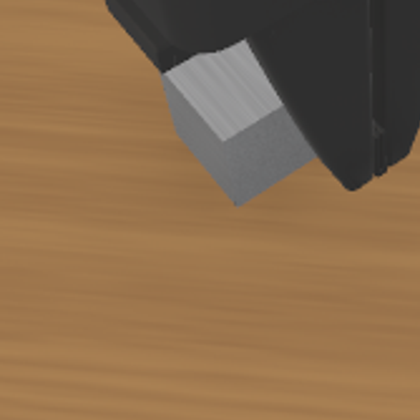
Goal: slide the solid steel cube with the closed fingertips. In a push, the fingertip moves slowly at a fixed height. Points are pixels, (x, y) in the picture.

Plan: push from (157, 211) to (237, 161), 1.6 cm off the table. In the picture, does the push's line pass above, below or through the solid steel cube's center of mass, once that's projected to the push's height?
Below it

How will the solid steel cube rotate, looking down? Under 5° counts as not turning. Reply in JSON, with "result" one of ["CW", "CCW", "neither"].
{"result": "CCW"}
